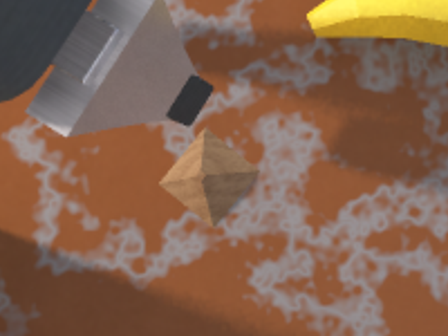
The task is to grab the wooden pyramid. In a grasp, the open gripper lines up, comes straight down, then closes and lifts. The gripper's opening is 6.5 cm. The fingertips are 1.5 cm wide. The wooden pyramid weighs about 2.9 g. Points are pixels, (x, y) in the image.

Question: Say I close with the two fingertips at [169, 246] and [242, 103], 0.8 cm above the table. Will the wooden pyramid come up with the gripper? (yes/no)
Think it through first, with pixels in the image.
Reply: Way in: clear.
The fingers overlap it by 0.6 cm from their tips.
They meet a corner or a slope.
That's too steep for friction to hold.
Answer: no
